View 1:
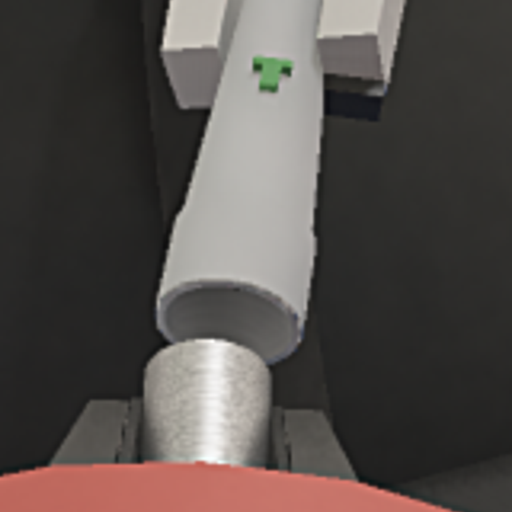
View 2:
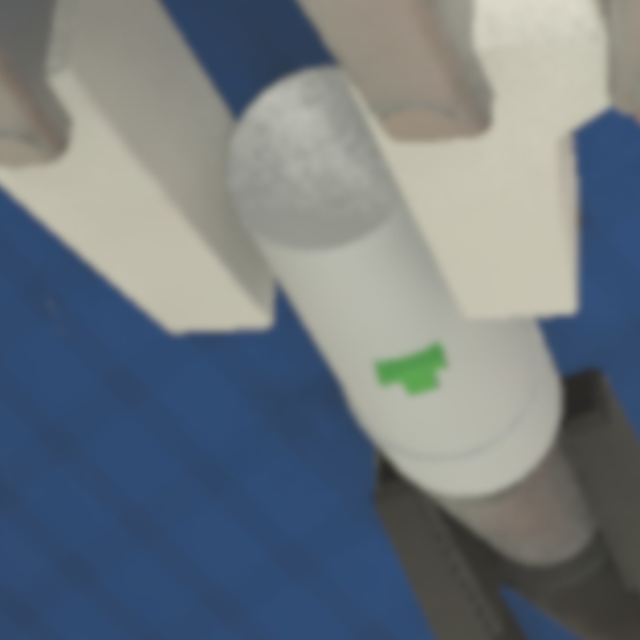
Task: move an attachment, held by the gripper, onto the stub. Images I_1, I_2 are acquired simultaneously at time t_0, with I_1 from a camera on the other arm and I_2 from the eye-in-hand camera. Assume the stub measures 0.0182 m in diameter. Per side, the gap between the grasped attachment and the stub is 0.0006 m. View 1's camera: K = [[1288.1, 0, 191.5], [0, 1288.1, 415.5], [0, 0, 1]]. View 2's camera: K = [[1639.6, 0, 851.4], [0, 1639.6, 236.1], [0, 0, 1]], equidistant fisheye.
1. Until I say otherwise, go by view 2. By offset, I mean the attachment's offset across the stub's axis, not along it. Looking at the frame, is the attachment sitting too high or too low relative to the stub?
Too high
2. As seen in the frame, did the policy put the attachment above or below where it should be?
Above
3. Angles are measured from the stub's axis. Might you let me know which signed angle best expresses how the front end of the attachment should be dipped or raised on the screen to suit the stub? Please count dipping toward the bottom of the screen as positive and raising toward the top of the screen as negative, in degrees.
+2°
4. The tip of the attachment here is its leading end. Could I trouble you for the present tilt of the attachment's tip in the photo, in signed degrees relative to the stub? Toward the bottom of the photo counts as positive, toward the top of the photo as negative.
-2°
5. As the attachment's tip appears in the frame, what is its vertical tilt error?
Tip tilted up
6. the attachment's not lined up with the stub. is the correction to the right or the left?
to the left
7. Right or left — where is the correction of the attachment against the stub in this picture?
Left
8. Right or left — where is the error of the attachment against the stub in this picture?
Right
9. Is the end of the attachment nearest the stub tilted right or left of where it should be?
left
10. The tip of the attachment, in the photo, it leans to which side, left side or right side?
left
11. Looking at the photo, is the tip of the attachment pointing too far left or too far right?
It's pointing too far left.
